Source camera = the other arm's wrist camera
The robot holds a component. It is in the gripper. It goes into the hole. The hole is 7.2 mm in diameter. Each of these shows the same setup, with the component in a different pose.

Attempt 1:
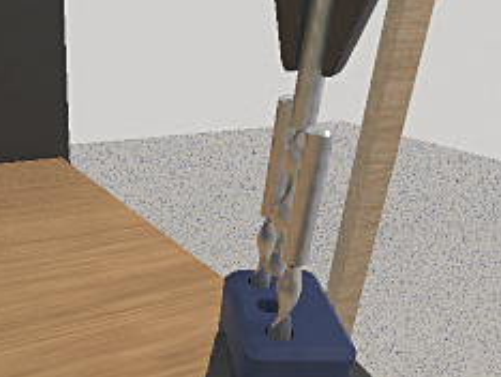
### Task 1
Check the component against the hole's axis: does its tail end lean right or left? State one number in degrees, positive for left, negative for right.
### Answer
0.0
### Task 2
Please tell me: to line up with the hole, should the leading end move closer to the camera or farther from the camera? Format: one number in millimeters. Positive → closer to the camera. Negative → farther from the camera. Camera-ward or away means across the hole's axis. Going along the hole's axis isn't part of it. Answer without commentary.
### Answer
0.0
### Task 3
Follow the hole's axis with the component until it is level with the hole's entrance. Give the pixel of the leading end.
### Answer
(269,305)
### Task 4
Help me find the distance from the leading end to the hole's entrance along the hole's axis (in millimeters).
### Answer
10.3 mm

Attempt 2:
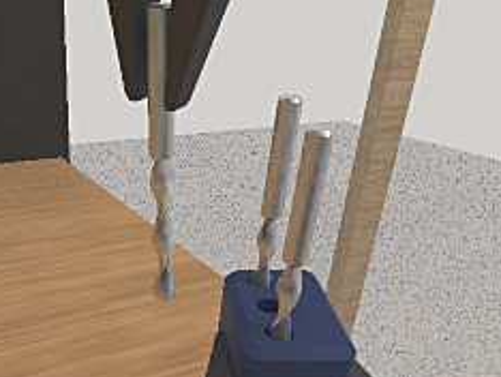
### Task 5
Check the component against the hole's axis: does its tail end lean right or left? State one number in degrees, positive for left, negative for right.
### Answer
3.1
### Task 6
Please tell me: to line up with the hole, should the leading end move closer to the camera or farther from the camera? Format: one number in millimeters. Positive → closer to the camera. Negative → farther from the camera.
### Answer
-7.4
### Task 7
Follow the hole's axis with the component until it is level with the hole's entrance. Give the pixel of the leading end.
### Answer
(162,308)
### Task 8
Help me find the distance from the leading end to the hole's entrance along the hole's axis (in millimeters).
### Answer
3.6 mm

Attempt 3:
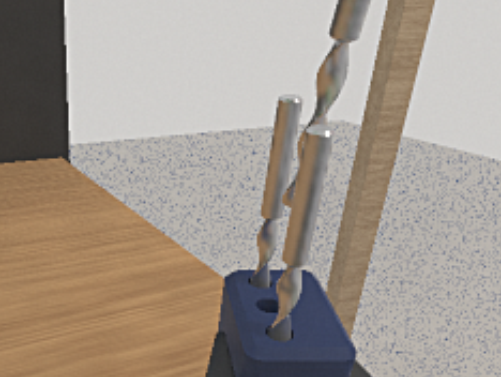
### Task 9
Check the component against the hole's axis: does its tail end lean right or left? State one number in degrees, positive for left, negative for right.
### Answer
-5.2
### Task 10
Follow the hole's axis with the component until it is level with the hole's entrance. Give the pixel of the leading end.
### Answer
(273,305)
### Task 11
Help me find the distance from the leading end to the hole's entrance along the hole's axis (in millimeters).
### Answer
30.0 mm

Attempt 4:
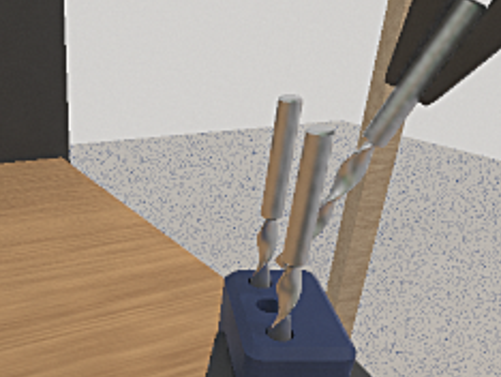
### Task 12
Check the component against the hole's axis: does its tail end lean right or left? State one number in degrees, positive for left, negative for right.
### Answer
-21.9
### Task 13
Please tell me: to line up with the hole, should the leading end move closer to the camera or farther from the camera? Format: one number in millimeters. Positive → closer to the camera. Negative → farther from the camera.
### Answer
6.1
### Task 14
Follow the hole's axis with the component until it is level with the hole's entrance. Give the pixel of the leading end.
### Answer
(277,295)
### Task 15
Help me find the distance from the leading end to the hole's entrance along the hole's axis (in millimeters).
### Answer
9.6 mm

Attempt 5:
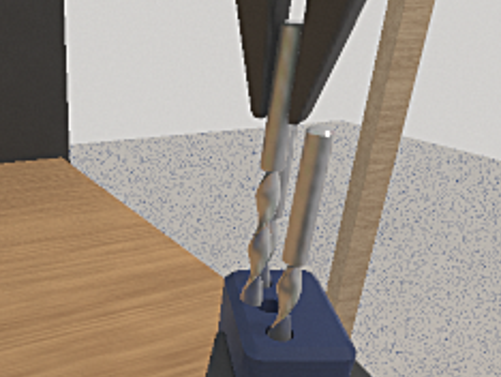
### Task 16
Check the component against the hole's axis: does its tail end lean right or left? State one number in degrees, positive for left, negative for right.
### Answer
0.0
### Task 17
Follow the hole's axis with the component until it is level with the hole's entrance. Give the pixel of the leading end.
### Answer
(250,302)
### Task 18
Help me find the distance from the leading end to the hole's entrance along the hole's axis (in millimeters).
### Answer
0.2 mm

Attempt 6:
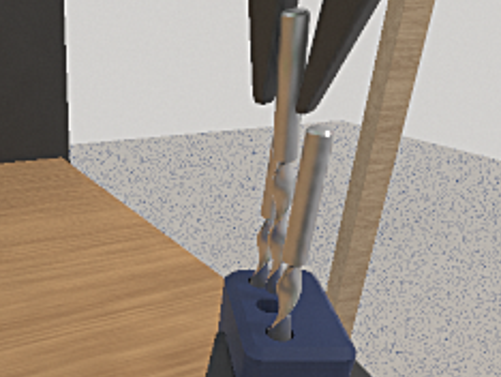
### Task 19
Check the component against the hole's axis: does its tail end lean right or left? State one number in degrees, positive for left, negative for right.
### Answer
5.1
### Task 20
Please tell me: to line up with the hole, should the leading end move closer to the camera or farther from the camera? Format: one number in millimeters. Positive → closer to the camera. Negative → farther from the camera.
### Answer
3.1
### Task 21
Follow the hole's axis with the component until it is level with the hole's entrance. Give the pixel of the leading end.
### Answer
(273,300)
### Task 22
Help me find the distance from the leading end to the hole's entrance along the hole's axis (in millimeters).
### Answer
2.9 mm

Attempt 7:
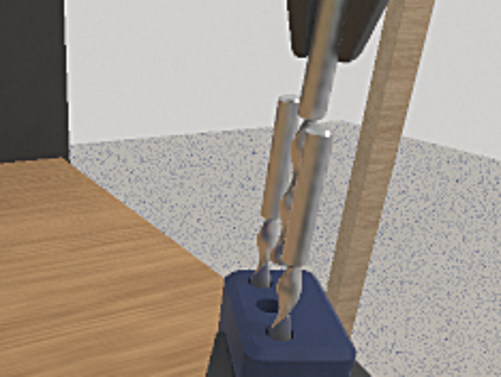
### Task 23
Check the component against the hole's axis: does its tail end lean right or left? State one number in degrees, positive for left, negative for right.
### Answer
-1.0
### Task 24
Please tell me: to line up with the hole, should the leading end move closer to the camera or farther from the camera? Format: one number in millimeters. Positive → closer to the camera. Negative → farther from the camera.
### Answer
-1.6
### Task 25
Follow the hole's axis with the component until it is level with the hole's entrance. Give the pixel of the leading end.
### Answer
(271,309)
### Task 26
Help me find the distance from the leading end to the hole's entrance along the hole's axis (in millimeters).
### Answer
14.8 mm

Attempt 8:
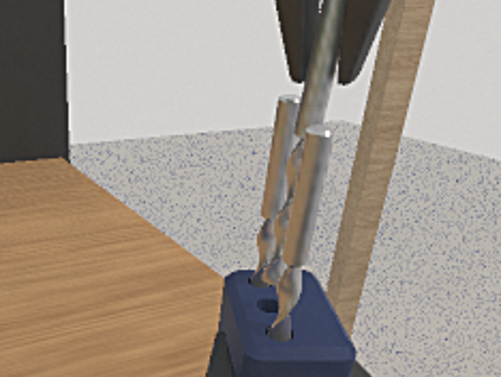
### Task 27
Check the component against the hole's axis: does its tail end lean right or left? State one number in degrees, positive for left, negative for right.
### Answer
-2.3
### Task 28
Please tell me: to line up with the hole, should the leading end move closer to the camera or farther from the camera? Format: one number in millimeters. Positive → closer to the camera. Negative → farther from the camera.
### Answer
-1.5
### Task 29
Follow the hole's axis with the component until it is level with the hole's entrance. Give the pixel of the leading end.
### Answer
(267,308)
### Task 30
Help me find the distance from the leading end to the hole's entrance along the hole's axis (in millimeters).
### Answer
8.4 mm
